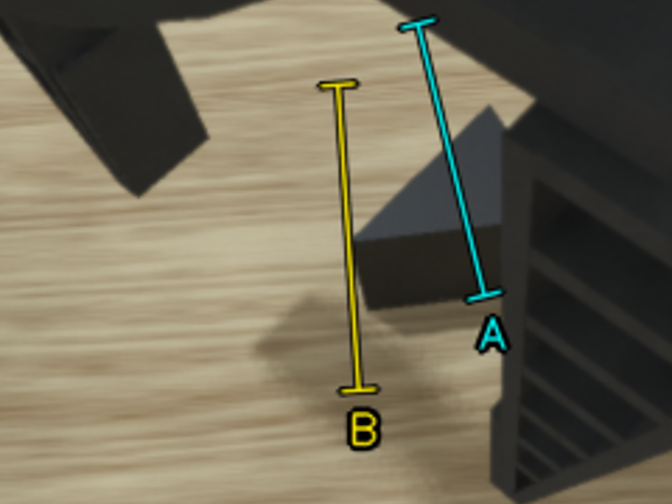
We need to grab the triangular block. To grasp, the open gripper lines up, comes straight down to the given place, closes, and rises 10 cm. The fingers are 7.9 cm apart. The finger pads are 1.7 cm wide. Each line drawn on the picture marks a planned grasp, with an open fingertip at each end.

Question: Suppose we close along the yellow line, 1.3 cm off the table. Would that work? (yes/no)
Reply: yes
